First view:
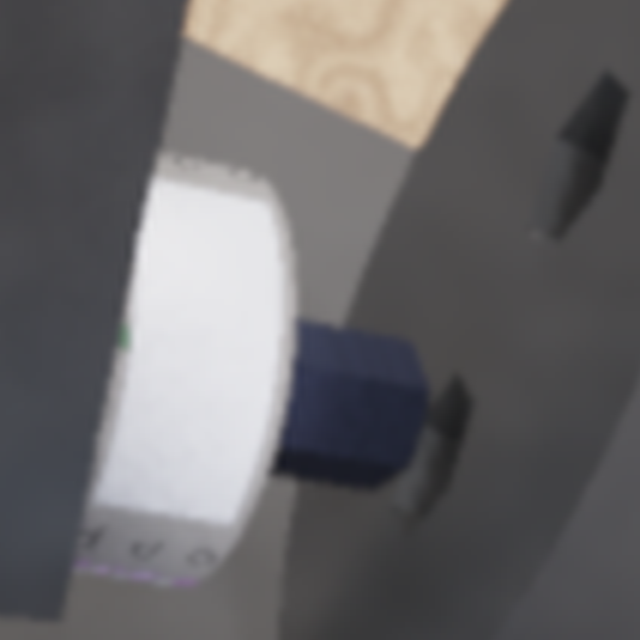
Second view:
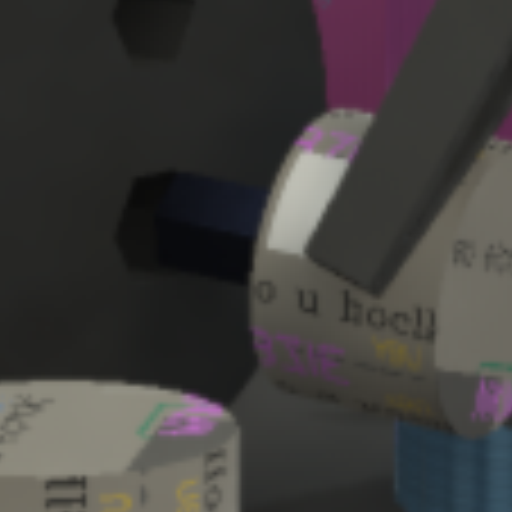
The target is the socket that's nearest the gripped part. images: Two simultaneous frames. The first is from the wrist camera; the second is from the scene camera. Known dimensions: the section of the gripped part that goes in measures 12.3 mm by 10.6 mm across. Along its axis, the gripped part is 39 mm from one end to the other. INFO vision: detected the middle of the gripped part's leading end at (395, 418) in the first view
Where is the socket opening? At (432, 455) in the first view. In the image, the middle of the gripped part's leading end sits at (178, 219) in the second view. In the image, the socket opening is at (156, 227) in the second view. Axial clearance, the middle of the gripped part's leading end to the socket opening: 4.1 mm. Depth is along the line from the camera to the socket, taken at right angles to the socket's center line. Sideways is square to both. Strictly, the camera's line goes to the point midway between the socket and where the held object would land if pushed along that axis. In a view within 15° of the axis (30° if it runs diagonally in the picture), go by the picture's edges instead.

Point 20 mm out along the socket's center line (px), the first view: (217, 374)
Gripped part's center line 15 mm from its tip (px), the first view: (234, 389)
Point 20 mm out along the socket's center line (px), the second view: (297, 251)
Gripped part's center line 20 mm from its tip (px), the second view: (341, 256)
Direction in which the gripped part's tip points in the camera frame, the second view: [-0.84, -0.14, 0.52]
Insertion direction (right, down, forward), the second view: [-0.72, -0.06, 0.69]
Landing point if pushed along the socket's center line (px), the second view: (150, 215)
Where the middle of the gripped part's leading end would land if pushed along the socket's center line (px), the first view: (438, 434)

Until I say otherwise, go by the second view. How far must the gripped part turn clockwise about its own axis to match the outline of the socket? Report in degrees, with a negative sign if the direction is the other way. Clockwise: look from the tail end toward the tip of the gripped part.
-16

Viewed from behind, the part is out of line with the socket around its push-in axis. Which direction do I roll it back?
Counterclockwise

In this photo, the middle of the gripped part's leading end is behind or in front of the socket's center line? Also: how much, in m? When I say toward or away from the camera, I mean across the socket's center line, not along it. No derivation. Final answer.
0.001 m in front

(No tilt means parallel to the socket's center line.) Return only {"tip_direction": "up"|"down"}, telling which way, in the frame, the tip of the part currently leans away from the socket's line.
{"tip_direction": "up"}

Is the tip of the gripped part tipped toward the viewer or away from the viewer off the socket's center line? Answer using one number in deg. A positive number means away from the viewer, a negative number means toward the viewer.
-12

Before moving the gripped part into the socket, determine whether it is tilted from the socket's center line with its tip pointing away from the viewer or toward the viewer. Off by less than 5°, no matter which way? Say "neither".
Toward

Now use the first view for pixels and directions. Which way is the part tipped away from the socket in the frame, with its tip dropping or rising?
rising

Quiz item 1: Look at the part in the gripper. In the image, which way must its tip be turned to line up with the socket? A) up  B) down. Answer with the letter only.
B
